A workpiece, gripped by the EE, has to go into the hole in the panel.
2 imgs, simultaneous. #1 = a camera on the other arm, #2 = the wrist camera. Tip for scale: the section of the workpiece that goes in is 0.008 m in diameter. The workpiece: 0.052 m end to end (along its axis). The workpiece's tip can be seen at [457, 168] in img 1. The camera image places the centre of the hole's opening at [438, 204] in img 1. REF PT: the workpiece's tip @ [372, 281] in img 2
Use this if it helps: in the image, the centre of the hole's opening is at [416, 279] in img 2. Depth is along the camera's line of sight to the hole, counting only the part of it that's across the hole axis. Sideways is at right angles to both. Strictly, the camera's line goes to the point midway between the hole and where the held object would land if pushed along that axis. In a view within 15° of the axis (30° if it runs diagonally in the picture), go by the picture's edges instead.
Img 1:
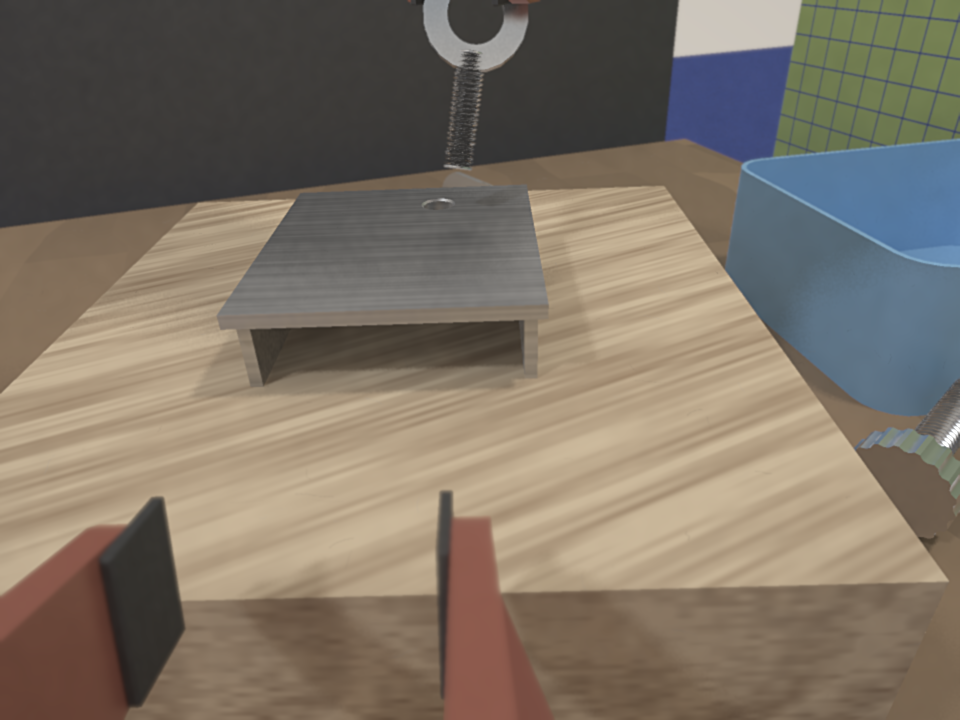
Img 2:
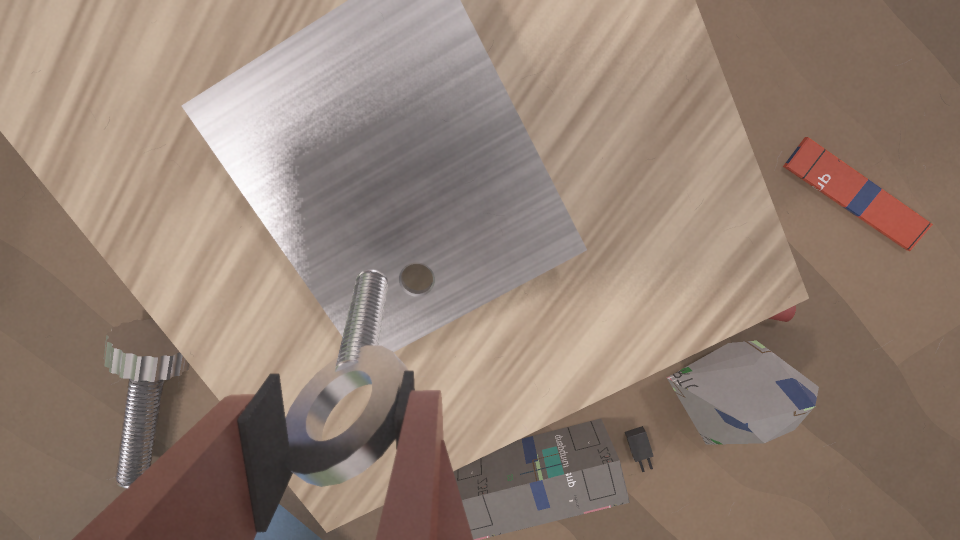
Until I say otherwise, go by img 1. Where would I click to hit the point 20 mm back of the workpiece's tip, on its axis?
[466, 91]

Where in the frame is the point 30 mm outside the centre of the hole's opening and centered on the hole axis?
[430, 97]

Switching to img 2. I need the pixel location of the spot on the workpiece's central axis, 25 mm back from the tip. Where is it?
[357, 356]

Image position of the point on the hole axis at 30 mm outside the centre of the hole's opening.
[405, 323]

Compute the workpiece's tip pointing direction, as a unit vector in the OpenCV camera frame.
[-0.03, -0.61, 0.79]

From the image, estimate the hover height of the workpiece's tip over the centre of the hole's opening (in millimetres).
12.7

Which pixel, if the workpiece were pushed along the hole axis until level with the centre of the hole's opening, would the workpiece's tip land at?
[380, 266]

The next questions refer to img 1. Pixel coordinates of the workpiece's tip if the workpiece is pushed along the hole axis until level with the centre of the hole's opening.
[460, 212]

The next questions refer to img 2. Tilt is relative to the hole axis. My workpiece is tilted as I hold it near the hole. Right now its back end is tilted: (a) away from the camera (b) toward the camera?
a

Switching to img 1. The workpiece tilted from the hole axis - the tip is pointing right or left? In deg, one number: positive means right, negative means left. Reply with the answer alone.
-10.4

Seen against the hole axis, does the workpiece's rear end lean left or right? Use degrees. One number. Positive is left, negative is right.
-10.4

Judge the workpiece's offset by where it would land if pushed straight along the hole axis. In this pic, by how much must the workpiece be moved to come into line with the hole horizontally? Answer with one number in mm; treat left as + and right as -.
+6.2 mm

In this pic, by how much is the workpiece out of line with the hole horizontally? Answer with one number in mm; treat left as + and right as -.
-6.2 mm
